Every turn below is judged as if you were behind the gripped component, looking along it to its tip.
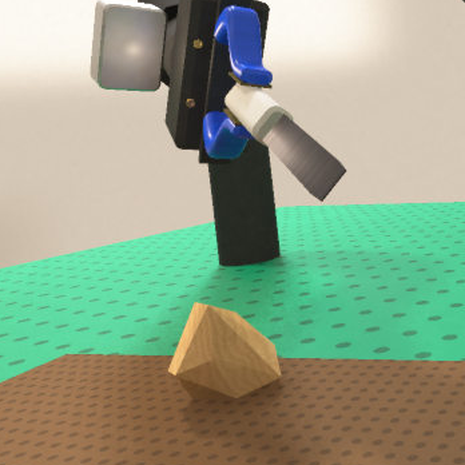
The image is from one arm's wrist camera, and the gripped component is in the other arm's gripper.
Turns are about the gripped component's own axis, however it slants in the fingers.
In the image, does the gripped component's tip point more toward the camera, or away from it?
toward
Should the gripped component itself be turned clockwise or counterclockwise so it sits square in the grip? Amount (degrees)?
32° clockwise
